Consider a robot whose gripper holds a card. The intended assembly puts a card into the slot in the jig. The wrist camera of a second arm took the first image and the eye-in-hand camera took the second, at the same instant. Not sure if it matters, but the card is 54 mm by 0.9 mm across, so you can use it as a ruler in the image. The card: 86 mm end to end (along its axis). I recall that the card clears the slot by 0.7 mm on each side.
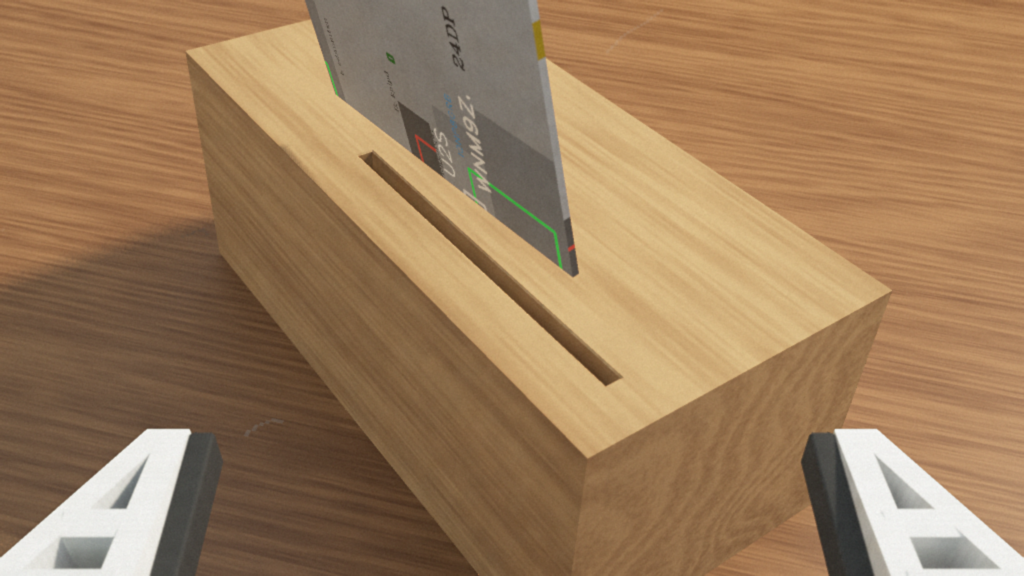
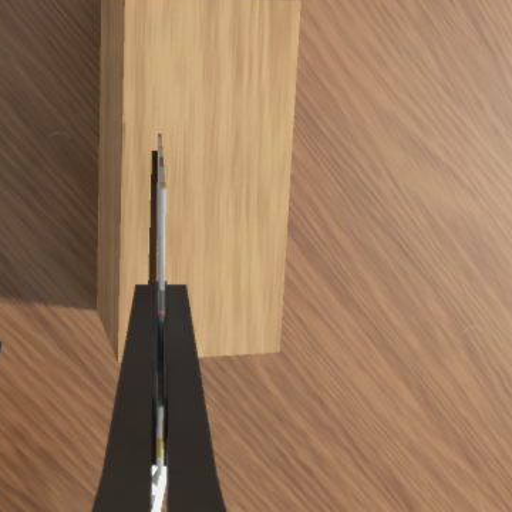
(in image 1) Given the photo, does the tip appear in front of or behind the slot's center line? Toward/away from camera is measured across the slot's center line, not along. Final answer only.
Behind
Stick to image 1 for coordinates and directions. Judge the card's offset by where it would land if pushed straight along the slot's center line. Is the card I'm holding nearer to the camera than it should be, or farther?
It's farther than it should be.
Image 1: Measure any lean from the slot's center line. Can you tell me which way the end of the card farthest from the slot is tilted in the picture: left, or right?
Left
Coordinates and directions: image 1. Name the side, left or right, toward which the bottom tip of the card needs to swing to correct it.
left
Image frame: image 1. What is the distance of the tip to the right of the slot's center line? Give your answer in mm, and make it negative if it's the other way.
-4.2
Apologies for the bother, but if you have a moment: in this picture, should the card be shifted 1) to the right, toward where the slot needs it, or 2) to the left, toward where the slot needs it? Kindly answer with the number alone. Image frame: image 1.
1
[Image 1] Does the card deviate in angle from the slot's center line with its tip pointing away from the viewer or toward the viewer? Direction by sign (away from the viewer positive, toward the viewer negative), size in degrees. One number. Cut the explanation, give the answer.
4
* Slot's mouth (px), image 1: (473, 252)
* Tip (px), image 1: (441, 173)
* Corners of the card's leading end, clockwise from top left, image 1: (340, 99), (345, 96), (571, 268), (565, 273)
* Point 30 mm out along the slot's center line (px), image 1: (479, 36)
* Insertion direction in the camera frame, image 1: [-0.05, 0.77, 0.64]
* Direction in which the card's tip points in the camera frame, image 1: [0.16, 0.71, 0.69]
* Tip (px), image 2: (158, 231)
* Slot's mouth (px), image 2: (153, 246)
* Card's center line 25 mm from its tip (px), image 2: (159, 253)
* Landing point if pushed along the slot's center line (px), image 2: (152, 223)
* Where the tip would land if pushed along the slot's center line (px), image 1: (441, 226)
